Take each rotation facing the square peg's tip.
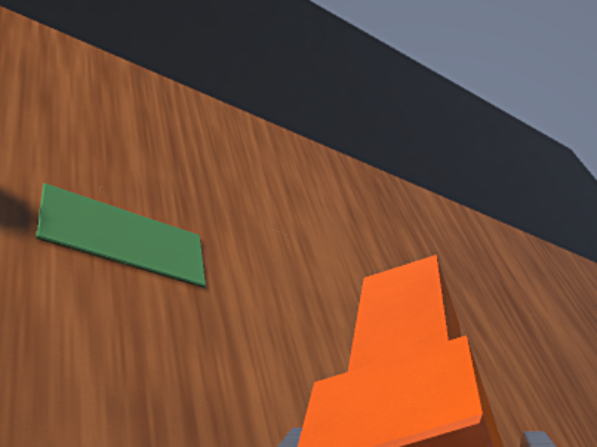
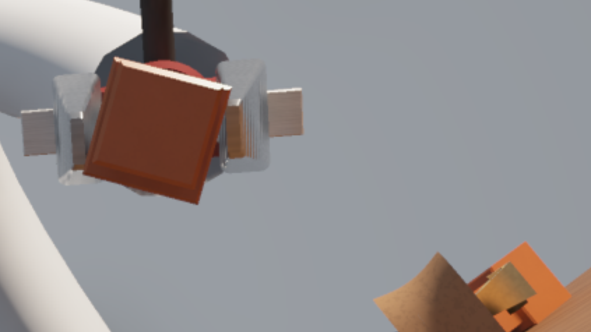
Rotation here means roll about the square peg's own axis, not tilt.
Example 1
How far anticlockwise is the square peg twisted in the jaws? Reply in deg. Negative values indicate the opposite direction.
-19
